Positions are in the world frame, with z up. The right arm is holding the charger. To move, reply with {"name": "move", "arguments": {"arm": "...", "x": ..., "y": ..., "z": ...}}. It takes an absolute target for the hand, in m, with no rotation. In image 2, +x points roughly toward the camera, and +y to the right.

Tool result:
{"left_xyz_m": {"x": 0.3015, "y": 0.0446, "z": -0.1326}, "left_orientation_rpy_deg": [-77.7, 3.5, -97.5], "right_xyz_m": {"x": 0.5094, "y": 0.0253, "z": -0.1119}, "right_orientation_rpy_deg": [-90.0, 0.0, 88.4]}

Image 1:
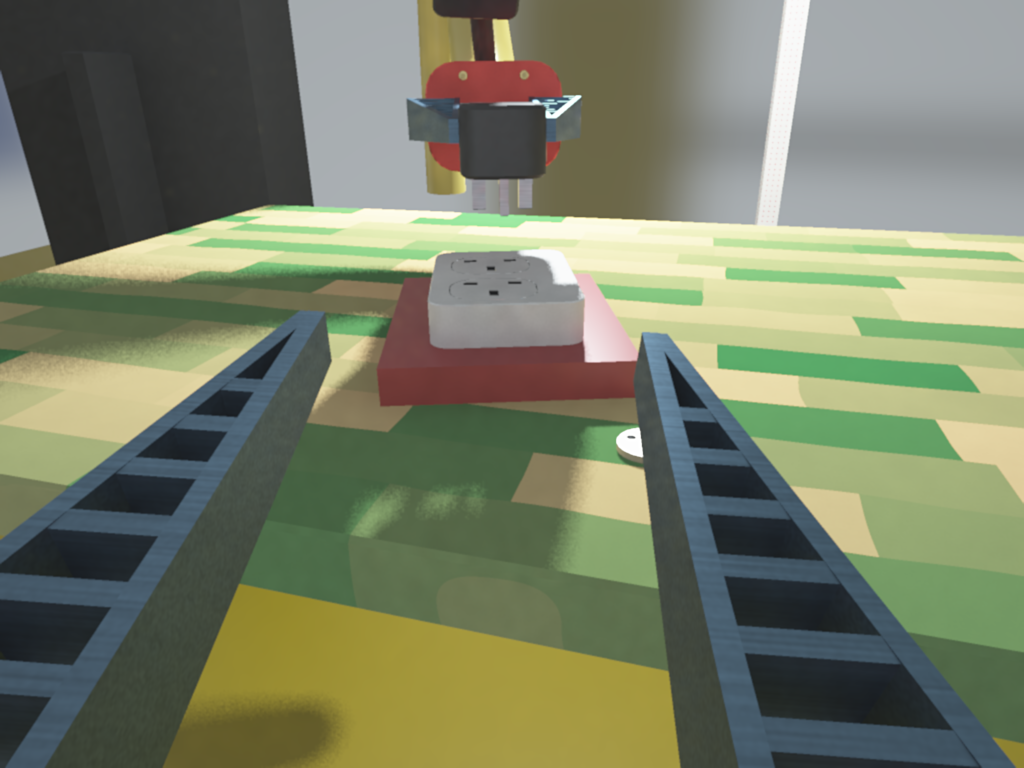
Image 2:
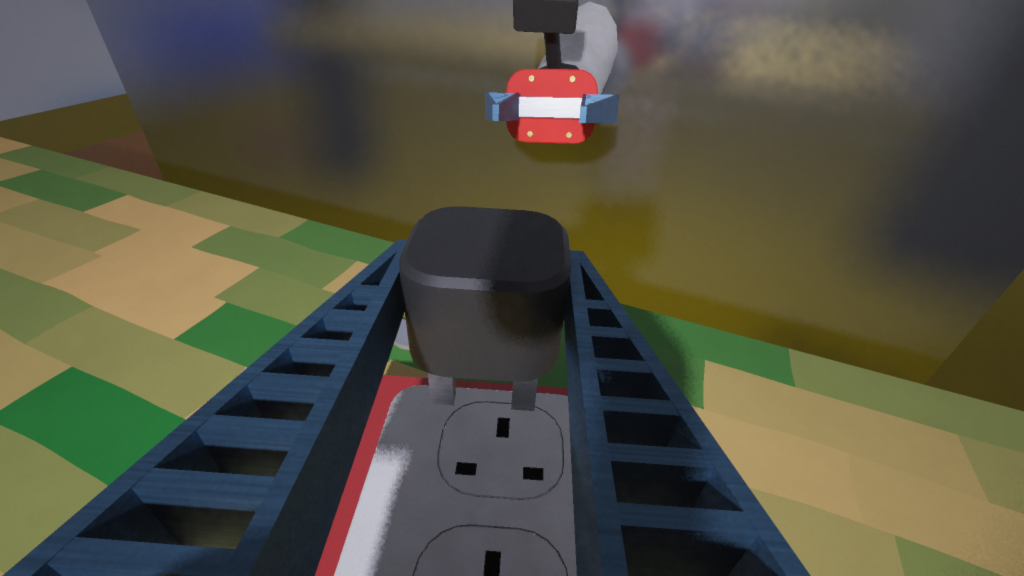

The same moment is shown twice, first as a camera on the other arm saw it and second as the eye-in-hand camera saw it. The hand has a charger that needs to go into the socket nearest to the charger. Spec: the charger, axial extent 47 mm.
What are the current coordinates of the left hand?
{"x": 0.3015, "y": 0.0446, "z": -0.1326}
